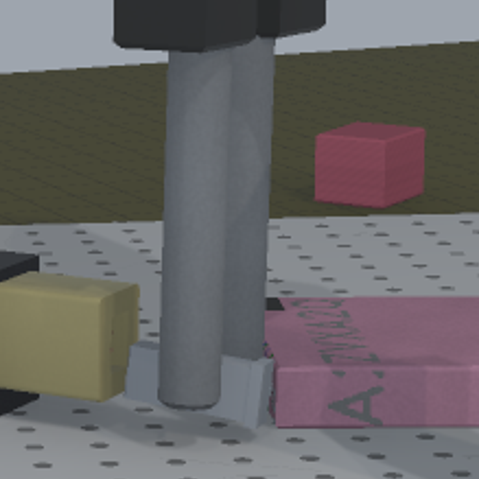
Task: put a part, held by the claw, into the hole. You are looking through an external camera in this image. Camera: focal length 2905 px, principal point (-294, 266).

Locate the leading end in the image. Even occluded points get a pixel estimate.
(131, 368)

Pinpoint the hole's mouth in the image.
(119, 342)

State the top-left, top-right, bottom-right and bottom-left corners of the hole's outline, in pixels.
(111, 318), (128, 310), (127, 367), (110, 375)

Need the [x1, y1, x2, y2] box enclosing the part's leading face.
[123, 339, 140, 398]

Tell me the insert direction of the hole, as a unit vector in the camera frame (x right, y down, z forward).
[-0.82, -0.10, 0.57]

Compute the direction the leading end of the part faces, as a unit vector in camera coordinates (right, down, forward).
[-0.89, -0.17, 0.43]

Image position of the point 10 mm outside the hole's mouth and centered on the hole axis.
(174, 350)

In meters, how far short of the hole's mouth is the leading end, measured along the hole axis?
0.002 m

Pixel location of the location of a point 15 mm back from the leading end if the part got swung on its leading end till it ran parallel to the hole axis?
(214, 380)

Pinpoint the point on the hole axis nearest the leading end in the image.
(132, 344)

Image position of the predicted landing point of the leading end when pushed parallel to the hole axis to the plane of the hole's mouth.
(119, 366)

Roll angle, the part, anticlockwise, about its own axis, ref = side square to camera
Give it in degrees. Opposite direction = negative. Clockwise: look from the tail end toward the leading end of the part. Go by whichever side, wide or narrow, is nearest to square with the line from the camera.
14

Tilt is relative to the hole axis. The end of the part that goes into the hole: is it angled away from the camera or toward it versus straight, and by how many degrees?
Toward the camera, 9°

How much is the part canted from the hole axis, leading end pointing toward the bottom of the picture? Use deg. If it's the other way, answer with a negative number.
-3

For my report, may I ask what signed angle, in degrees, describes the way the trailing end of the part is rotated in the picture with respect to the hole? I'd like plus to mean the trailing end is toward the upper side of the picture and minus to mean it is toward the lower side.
-3°
